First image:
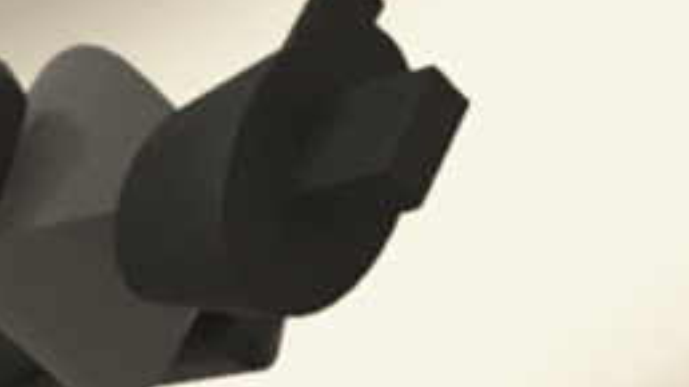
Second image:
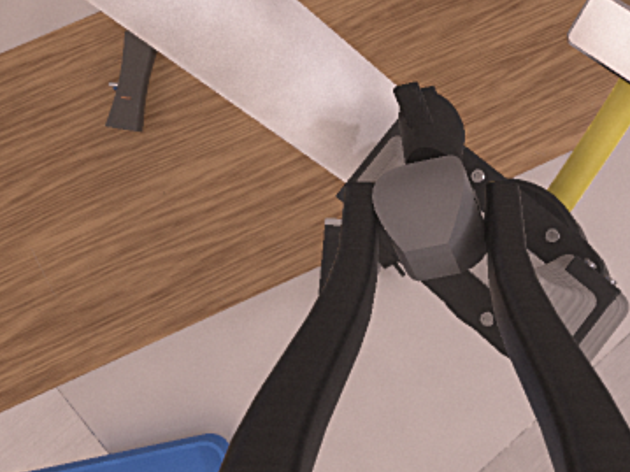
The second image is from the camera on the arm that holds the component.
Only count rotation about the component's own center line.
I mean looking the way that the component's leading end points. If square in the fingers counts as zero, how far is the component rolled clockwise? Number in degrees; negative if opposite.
-16

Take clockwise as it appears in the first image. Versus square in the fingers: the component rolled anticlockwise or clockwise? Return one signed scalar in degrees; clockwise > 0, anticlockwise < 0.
16

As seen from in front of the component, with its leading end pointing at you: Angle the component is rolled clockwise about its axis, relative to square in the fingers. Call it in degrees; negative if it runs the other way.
16
